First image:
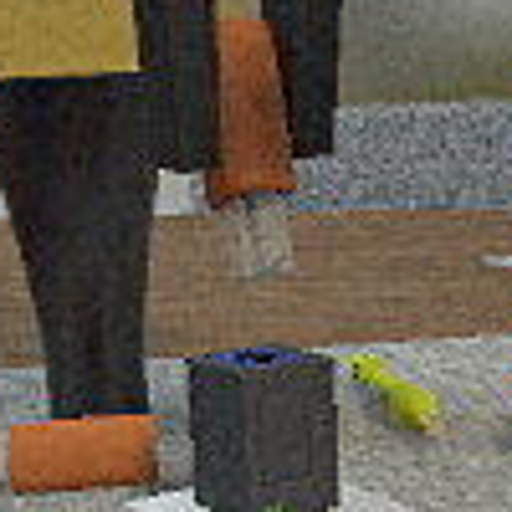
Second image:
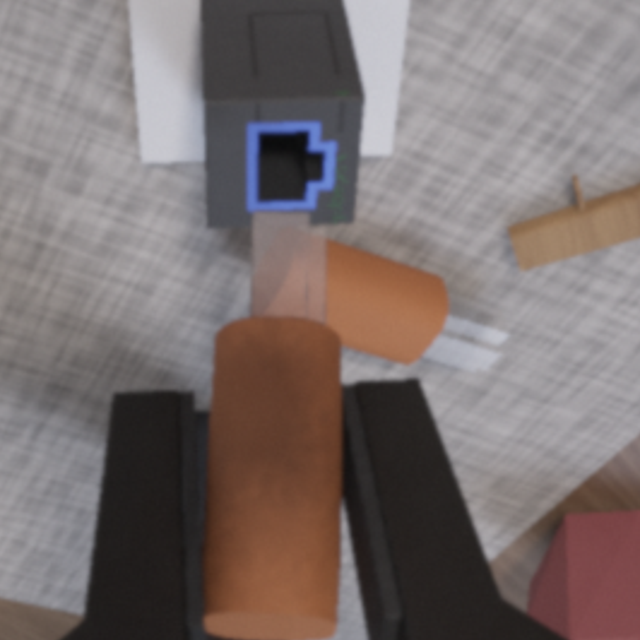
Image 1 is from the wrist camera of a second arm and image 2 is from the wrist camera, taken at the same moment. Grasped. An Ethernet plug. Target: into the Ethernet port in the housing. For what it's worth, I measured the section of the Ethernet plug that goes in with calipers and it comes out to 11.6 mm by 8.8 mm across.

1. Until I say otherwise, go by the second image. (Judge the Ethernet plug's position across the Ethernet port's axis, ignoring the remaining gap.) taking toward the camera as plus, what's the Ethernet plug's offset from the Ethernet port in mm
+1.3 mm
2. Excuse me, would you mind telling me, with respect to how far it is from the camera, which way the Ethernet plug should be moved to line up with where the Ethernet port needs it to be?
Farther from the camera
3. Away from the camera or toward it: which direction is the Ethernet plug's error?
Toward the camera.
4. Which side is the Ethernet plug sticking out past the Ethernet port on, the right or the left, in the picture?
left
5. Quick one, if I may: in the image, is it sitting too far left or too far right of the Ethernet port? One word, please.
left
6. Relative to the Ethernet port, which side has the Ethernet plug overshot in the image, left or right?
Left
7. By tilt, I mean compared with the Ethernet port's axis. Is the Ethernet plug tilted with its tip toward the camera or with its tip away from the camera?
It's tilted 19° with its tip toward the camera.
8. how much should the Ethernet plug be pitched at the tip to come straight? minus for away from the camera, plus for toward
-19°
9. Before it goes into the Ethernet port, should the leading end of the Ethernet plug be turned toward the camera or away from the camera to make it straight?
away
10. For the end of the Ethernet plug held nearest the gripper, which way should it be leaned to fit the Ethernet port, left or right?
right
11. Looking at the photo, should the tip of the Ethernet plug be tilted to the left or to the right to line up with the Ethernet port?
To the left.
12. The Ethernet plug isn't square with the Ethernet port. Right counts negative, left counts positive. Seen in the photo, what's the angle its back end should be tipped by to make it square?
-7°
